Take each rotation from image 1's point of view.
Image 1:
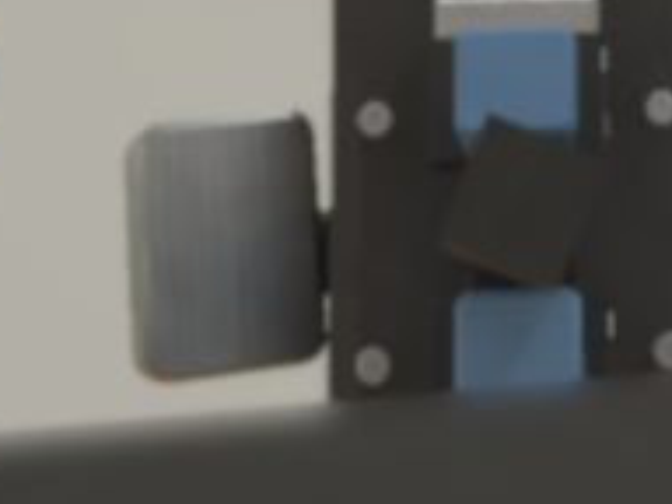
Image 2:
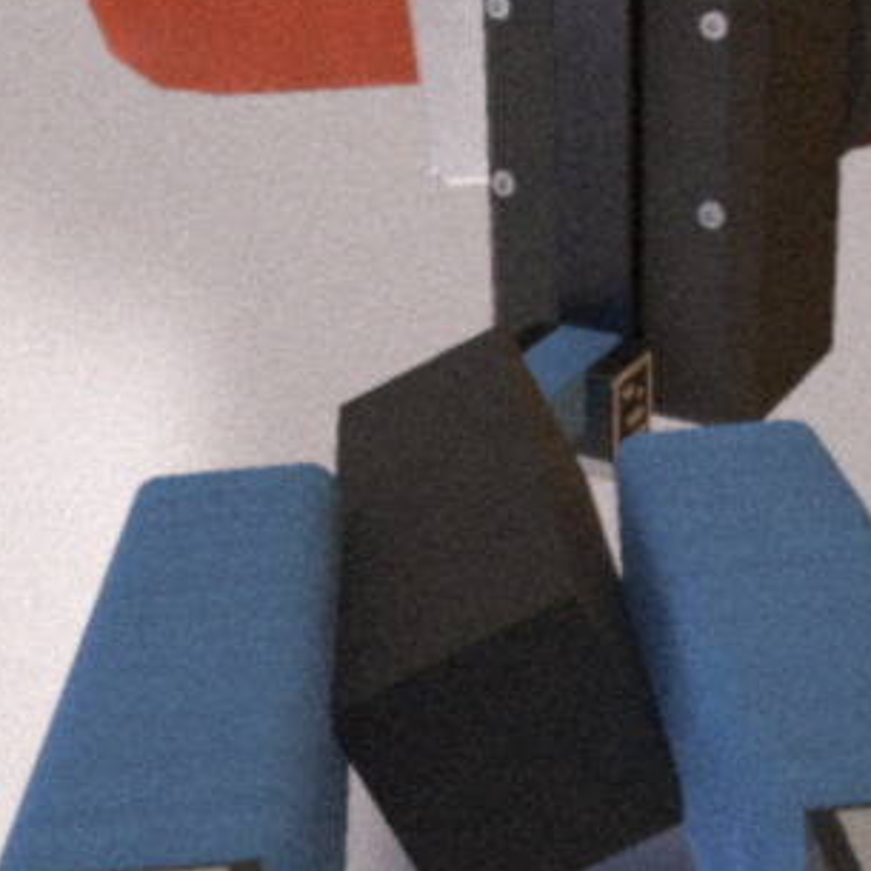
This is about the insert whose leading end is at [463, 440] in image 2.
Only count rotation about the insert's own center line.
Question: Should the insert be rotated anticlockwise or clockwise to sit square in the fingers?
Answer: Anticlockwise
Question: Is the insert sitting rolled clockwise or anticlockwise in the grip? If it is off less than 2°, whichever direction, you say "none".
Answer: Clockwise
